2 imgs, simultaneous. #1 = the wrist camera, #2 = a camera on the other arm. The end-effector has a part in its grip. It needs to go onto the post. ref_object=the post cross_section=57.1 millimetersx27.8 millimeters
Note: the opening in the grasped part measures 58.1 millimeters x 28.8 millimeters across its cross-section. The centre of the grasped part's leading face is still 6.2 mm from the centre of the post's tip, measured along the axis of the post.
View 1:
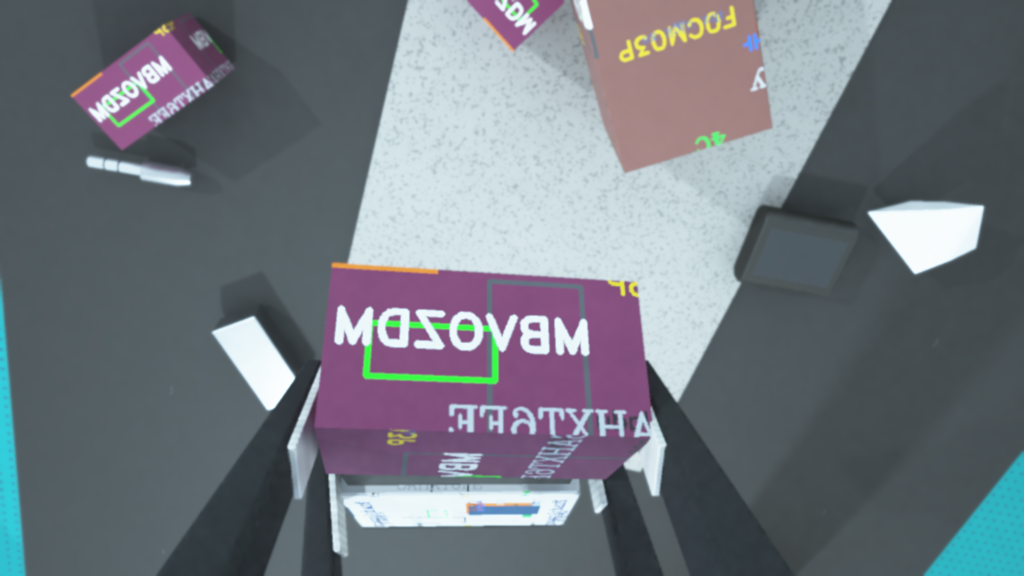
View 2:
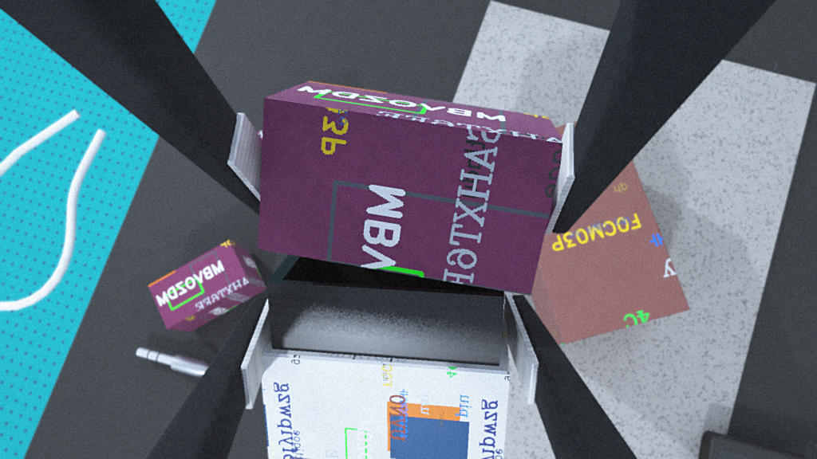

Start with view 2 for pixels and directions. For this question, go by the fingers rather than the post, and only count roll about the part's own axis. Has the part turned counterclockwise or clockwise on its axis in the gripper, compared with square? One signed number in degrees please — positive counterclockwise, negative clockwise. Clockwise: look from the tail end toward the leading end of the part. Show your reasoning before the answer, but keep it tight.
Across its leading end, its midline runs from (281, 225) to (525, 266)
Square in the fingers, that would run from (281, 225) to (525, 266)
So it's rolled about 0°
Answer: 0

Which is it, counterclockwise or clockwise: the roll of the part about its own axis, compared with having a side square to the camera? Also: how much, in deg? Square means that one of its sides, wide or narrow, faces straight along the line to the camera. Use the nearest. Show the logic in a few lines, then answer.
Across its leading end, its midline runs from (281, 225) to (525, 266)
Square to the camera, that would run from (278, 228) to (524, 262)
So it's rolled about 5° clockwise
Answer: Clockwise, 5°

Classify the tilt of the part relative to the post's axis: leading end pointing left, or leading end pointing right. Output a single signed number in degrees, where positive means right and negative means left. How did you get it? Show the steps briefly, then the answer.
Leading end at (401, 245)
30 mm back along its center line: (417, 128)
If it were straight, that would be at (402, 127)
The difference has a component of 15.2 px right
At about 4.25 px/mm, that's 15.2 / 4.25 = 3.6 mm
Its tail end leans asin(3.6 / 30) = 7° that way, so its leading end points left
Answer: -7

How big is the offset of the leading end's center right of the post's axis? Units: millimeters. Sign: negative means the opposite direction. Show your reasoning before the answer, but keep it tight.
Leading end at (401, 245), post at (391, 265)
Gap along the axis ≈ 6.2 mm
Pushed straight on, it lands at (401, 267)
Its miss has a component of 10.2 px right
Scale that way ≈ 3.88 px/mm
Offset = 10.2 / 3.88 = 2.6 mm
Answer: +2.6

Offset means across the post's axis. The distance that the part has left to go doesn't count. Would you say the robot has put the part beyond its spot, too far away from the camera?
No

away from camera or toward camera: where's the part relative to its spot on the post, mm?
toward camera, 1.4 mm

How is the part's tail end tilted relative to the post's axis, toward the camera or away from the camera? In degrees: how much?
Toward, 1°
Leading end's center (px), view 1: (470, 405)
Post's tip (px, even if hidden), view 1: (458, 409)
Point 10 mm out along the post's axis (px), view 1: (457, 396)
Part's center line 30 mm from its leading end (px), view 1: (486, 357)
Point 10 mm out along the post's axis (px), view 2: (391, 229)
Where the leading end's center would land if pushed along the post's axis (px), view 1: (470, 413)

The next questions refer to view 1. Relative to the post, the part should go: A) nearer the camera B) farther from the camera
B

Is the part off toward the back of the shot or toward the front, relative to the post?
Toward the front

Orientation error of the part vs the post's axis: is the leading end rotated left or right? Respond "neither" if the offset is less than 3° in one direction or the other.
Left

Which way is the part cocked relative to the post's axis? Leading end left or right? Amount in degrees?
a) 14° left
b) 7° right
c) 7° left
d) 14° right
c
